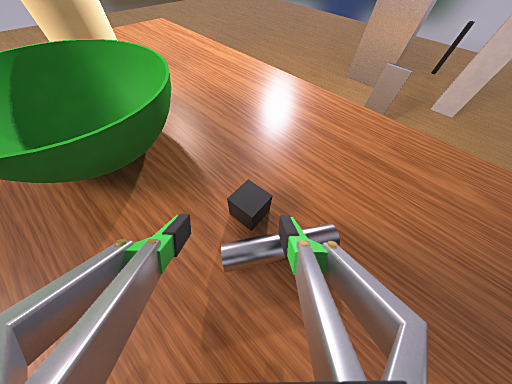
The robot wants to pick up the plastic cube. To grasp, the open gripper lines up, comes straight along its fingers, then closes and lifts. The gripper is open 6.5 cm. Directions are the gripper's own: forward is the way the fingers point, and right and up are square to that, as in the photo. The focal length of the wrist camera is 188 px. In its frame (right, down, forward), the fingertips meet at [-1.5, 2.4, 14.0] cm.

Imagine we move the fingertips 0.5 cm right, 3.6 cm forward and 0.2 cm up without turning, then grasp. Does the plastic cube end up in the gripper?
Yes.
